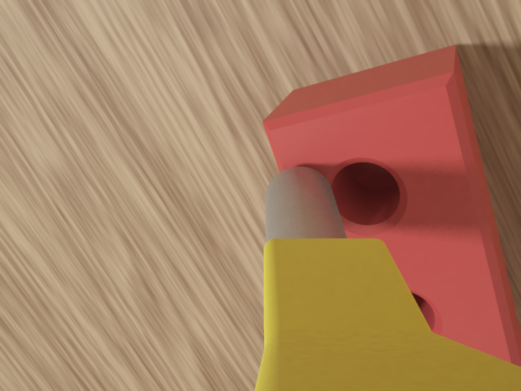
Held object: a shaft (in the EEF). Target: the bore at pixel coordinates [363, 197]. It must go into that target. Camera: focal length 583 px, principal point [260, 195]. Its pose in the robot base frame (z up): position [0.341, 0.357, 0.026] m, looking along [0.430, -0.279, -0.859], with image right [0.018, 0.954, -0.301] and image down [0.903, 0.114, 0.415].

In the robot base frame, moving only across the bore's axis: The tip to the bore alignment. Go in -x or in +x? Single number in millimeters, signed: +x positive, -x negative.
-0.9
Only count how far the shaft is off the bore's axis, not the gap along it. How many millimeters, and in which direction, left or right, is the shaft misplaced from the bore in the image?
13.0 mm, left
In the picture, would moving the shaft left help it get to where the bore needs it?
No
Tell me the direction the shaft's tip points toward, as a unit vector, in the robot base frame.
[0.07, -0.30, -0.95]
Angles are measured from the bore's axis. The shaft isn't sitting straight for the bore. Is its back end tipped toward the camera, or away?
Toward
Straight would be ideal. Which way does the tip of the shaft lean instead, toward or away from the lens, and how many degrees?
Away from the lens, 10°
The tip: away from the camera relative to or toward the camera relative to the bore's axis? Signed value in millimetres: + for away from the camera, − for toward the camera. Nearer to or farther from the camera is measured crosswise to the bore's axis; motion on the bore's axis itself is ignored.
5.8
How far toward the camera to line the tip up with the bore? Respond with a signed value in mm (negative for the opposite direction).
5.8
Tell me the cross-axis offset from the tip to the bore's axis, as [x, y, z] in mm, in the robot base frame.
[-0.9, 14.3, 0.0]
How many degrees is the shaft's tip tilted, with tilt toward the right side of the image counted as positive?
-15°
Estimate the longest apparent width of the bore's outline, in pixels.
71 px
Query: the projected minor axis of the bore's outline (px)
63 px
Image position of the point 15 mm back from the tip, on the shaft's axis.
[303, 226]
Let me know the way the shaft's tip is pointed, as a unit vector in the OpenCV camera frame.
[0.00, -0.37, 0.93]
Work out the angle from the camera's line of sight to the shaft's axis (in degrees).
22°
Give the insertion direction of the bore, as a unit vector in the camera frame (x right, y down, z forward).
[0.30, -0.41, 0.86]
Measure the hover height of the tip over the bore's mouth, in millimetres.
2.5 mm
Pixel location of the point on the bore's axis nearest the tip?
[361, 202]
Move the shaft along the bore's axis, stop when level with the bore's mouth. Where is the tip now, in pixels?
[301, 194]
